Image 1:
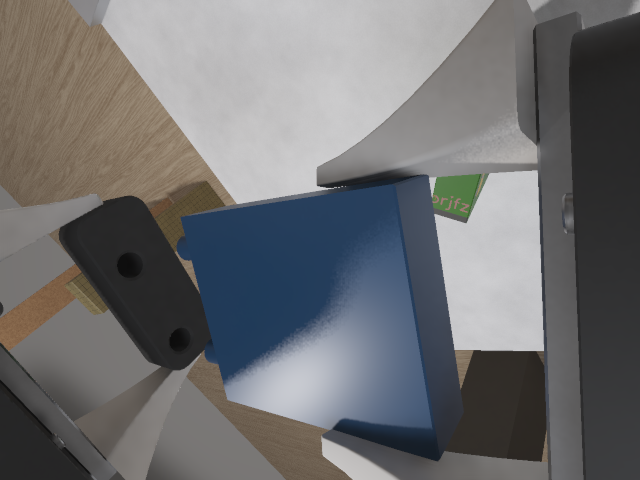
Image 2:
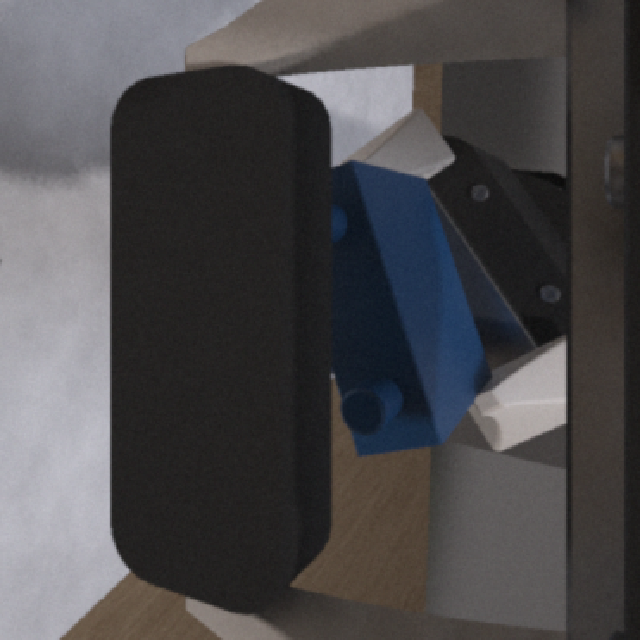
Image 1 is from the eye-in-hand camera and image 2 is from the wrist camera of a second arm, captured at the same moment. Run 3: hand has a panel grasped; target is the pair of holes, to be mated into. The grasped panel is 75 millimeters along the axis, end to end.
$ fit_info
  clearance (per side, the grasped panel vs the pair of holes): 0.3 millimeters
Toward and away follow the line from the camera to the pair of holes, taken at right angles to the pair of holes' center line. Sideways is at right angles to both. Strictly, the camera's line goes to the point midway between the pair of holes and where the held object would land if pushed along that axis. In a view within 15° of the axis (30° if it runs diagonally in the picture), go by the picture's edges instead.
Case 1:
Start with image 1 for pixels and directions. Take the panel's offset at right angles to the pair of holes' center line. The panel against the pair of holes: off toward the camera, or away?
toward the camera

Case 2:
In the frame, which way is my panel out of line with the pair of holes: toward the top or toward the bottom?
top

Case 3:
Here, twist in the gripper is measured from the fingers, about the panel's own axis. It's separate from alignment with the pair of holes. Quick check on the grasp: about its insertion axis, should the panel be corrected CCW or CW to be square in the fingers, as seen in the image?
CW

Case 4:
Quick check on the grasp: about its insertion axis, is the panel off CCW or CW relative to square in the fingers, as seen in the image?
CCW

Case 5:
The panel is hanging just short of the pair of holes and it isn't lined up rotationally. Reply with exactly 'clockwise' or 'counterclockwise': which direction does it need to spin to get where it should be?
counterclockwise

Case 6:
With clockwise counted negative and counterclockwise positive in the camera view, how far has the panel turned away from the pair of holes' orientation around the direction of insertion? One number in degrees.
-18°

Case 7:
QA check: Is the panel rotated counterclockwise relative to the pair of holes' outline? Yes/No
No

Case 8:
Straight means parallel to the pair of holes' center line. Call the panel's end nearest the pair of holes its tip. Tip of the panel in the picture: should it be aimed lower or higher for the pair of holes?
higher

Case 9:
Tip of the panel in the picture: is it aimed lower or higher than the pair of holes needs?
lower
